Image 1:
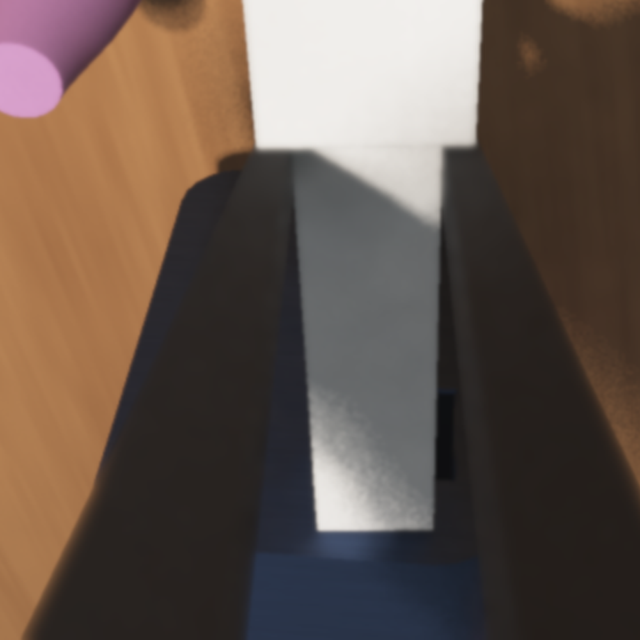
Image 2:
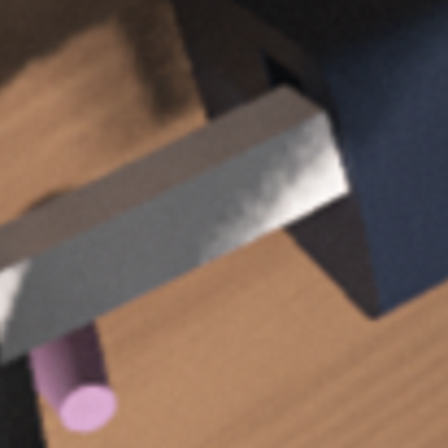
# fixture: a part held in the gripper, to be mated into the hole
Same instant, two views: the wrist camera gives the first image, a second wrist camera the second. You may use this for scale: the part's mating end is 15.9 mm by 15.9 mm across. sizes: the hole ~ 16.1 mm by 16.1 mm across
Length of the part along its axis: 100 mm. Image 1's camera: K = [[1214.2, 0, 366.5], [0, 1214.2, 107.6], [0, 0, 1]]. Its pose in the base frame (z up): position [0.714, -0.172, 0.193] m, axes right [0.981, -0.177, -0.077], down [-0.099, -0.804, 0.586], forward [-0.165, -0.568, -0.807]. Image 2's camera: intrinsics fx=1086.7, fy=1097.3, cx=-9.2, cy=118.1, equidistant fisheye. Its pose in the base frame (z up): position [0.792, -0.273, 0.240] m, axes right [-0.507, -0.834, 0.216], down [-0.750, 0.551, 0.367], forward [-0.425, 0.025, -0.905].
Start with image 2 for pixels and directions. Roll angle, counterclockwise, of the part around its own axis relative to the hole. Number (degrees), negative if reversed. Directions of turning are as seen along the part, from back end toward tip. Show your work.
Across its tip, its midline runs from (303, 98) to (326, 174)
Matched to the hole, that would run from (305, 99) to (324, 172)
So it's rolled about 4° counterclockwise
=> +4
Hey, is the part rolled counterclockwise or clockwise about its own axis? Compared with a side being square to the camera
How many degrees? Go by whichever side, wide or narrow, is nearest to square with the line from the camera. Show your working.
Across its tip, its midline runs from (303, 98) to (326, 174)
Square to the camera, that would run from (295, 96) to (334, 177)
So it's rolled about 29° clockwise
=> Clockwise, 29°
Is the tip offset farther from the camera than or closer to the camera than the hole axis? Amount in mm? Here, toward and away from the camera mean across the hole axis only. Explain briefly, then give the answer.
Image 2: tip at (315, 136), hole at (288, 101)
Image 1: tip at (375, 481), hole at (400, 430)
Let g be the gap along the axis, d the offset away from image 2's camera, and s the offset downward in image 2
s ≈ 7.8 mm
In image 2 it looks -1.7 mm out along the axis: 0.95 g + 0.3 d - 0.01 s = -1.7
In image 1 it looks -3.4 mm across the axis (right is positive): -0.5 d - 0.86 s = -3.4
Solving: g = 0.4 mm, d = -6.6 mm
=> Closer, 6.6 mm
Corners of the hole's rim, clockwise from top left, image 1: (351, 385), (454, 391), (452, 478), (341, 470)
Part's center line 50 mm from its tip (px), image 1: (369, 221)
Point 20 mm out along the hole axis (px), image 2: (193, 146)
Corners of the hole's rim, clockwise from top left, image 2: (259, 49), (299, 78), (318, 155), (279, 122)
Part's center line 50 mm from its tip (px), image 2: (64, 263)
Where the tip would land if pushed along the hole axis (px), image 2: (317, 135)
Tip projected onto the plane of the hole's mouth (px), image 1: (375, 483)
